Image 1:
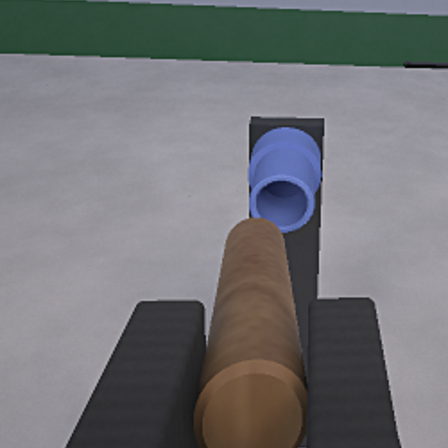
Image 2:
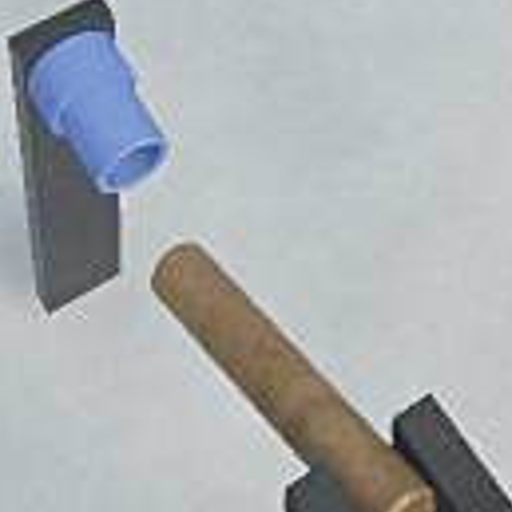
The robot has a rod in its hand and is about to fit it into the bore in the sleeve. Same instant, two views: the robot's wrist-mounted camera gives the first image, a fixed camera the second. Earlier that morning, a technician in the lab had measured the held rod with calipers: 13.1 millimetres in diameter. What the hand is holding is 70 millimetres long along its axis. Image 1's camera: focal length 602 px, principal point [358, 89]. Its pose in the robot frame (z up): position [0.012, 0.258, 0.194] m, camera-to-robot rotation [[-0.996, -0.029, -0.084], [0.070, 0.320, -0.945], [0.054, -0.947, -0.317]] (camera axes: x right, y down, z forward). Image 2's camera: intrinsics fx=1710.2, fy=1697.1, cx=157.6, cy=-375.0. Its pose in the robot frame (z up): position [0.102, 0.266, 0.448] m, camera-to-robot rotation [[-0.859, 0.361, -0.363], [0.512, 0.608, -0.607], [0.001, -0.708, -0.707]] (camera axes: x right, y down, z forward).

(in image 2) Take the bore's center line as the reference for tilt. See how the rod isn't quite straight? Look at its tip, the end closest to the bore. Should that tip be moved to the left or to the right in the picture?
Right

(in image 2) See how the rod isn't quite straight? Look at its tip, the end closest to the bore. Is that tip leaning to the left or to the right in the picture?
Left

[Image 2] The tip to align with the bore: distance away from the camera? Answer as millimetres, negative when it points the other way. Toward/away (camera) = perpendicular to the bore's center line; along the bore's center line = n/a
5

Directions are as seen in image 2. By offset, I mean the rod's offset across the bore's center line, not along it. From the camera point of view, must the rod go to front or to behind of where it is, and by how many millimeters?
To behind, 5 mm

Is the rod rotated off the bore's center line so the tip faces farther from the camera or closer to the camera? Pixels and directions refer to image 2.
farther

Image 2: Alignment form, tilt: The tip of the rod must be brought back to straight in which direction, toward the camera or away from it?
The tip must be brought back 16° toward the camera.
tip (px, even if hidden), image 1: [255, 245]
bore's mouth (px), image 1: [281, 205]
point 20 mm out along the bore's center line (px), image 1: [277, 247]
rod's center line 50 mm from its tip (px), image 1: [253, 343]
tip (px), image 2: [174, 266]
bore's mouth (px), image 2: [134, 166]
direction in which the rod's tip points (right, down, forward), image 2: [-0.56, -0.34, 0.76]
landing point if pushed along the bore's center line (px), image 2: [114, 169]
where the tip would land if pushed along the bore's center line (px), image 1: [263, 193]

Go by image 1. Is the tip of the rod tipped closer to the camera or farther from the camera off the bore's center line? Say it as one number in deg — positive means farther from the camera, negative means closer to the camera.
18
